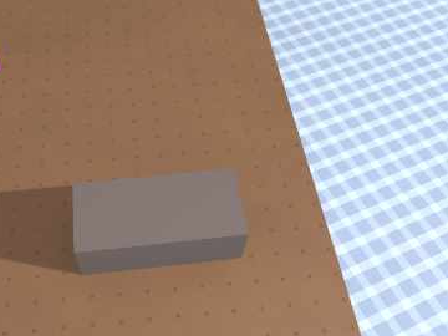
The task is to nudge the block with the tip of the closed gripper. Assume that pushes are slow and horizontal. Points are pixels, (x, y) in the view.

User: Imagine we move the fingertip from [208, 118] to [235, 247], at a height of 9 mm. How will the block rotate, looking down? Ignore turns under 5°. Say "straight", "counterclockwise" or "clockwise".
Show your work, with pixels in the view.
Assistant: In the view, it goes mostly down.
The center of mass is at [158, 221].
The push's line passes right of the center of mass.
Pushing down, right of the center of mass, turns it clockwise.
Answer: clockwise
